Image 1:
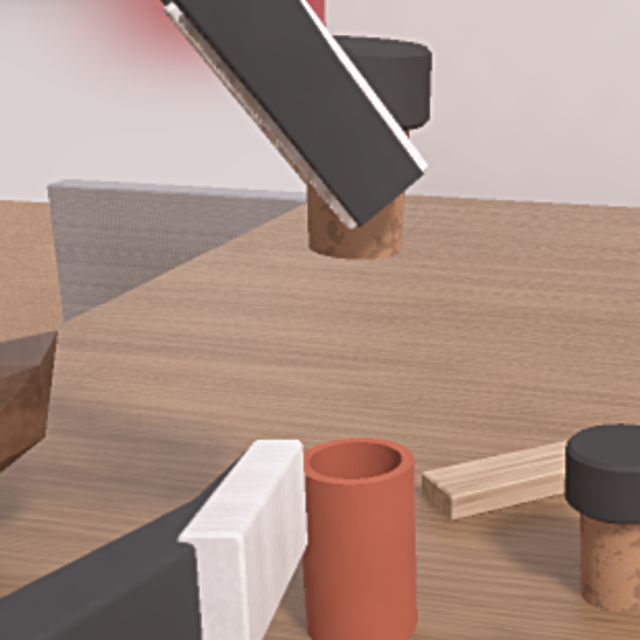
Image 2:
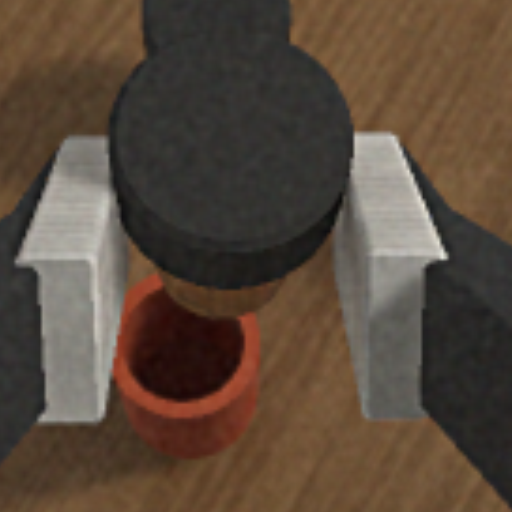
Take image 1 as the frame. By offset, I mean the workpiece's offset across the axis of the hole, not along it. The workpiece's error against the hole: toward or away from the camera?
Toward
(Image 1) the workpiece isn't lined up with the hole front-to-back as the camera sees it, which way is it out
forward, toward the camera
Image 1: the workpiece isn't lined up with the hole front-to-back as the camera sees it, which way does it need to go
back, away from the camera
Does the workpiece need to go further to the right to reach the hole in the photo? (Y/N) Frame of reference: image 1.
N
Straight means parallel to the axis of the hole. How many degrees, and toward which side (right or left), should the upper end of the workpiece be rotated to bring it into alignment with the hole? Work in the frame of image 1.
3.0° to the left
